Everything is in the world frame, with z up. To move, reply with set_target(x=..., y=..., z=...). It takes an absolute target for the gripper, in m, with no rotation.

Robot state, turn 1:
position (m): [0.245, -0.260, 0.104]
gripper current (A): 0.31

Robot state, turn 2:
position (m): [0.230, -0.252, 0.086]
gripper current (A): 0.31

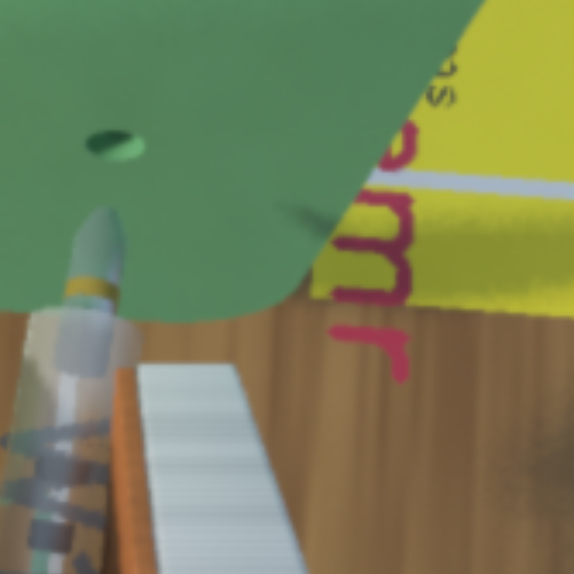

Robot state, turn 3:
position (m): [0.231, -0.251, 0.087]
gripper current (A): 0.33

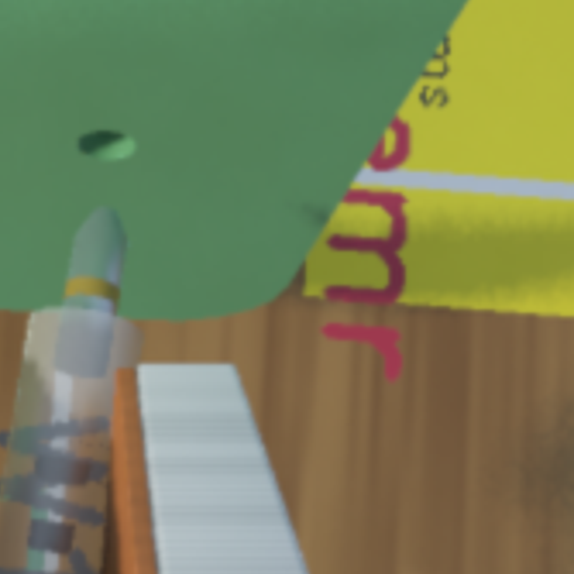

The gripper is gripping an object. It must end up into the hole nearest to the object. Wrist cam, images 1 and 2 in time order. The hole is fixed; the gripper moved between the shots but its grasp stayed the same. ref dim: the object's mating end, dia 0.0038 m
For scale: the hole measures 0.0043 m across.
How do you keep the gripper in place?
set_target(x=0.231, y=-0.251, z=0.087)
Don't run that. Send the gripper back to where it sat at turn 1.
set_target(x=0.245, y=-0.260, z=0.104)
